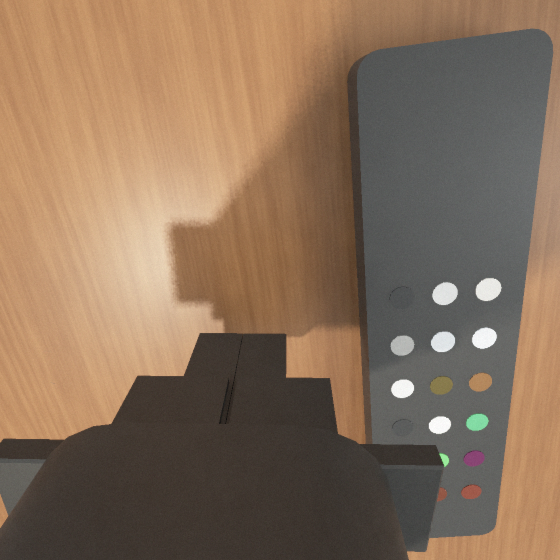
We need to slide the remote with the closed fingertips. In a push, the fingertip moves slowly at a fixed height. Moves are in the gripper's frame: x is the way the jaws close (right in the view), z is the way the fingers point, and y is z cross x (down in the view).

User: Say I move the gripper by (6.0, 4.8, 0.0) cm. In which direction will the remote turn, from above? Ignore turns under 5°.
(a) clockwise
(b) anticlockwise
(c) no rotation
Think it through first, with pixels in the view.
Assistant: The push goes from (244, 351) to (414, 465).
In the view, it goes mostly right.
The center of mass is at (433, 337). Projected to the push's height, it's at (437, 345).
The push's line passes below the center of mass.
Pushing right, below the center of mass, turns it counterclockwise.
Answer: b
